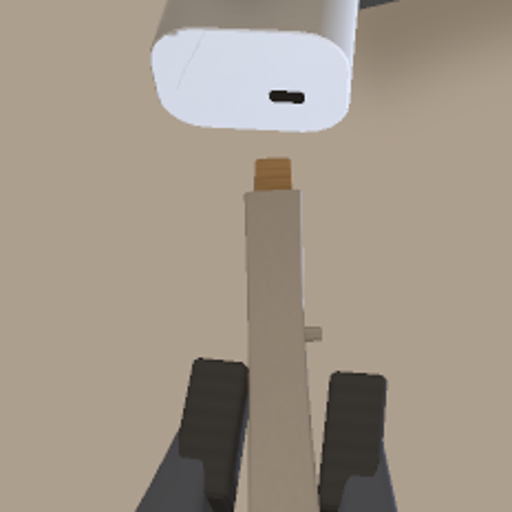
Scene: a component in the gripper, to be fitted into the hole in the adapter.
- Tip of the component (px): (273, 163)
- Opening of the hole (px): (286, 97)
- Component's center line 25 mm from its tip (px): (275, 298)
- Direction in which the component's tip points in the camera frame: [-0.11, -0.71, 0.69]
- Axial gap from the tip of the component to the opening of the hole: 19.9 mm
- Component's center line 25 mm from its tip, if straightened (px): (252, 312)
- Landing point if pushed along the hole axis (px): (287, 68)

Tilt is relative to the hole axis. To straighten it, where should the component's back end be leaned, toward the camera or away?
It should be leaned away from the camera.

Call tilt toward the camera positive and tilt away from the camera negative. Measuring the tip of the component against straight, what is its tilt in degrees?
-9.2°

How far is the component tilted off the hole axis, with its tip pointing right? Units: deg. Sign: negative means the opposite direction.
-6.3

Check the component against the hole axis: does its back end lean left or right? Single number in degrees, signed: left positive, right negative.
-6.3

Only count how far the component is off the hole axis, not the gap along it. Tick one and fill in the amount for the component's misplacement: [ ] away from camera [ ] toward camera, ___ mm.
Toward camera, 7.0 mm
